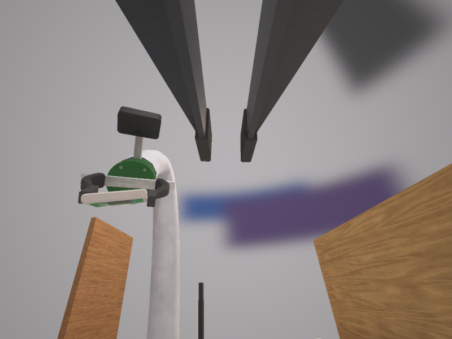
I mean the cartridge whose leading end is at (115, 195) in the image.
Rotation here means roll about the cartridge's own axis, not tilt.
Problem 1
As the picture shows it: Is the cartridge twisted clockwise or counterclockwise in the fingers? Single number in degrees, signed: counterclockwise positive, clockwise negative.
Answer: 10
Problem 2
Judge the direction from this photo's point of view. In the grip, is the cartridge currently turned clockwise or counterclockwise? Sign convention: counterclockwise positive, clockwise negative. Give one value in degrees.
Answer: 10
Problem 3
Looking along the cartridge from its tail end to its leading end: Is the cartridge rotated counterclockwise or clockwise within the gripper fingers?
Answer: clockwise
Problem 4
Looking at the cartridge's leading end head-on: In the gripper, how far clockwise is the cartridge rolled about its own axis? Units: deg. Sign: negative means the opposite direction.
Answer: -10
